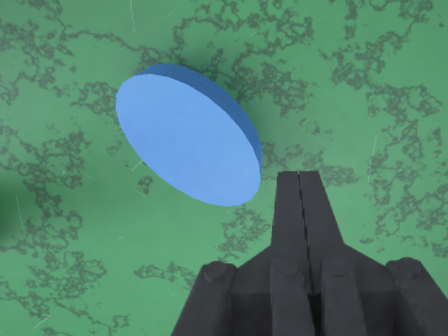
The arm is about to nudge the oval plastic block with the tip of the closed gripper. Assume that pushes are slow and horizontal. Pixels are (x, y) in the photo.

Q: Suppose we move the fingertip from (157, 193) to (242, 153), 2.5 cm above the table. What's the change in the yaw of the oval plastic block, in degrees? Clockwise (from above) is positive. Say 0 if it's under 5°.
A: -45
